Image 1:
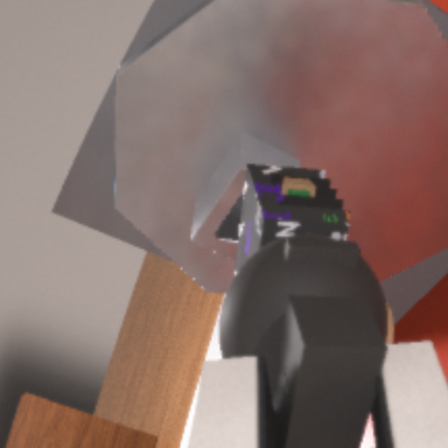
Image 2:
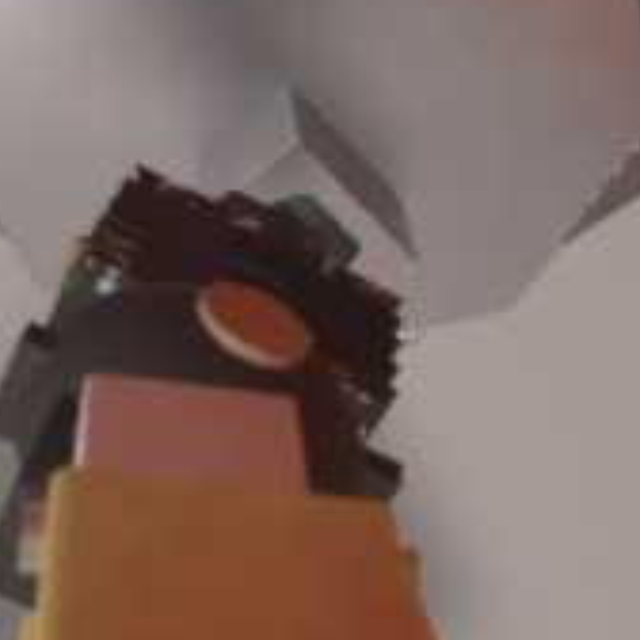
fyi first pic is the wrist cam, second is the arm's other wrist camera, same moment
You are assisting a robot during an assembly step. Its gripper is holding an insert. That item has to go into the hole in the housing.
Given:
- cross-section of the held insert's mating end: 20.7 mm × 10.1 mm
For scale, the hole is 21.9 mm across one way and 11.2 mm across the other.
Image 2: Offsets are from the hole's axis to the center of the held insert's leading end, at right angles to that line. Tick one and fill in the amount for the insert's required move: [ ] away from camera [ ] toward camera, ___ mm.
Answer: Away from camera, 11 mm
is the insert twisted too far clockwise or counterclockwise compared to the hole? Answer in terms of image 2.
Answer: counterclockwise
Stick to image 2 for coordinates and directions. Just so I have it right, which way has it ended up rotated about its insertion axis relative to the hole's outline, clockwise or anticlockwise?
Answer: Anticlockwise
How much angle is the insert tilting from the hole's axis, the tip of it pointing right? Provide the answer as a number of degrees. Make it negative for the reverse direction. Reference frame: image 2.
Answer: 9
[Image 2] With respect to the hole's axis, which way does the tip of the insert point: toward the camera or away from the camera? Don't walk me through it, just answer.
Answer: away
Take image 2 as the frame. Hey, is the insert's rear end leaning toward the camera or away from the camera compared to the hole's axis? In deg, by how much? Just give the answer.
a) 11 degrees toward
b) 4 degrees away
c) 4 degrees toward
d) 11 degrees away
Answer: a
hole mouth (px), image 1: (245, 219)
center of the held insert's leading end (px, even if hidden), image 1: (266, 213)
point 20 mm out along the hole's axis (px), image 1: (244, 259)
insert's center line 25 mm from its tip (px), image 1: (278, 250)
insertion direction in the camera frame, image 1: [-0.03, -0.76, 0.65]
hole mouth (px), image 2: (310, 239)
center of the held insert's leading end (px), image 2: (259, 232)
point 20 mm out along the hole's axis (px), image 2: (320, 307)
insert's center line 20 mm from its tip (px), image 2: (241, 284)
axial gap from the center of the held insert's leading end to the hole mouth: 13 mm
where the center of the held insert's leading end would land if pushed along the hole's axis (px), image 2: (255, 190)
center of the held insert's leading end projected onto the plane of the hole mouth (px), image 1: (266, 188)
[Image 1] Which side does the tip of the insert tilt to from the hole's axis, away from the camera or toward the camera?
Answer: away
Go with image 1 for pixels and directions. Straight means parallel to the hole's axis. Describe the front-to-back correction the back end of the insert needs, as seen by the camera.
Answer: Leaning away from the camera
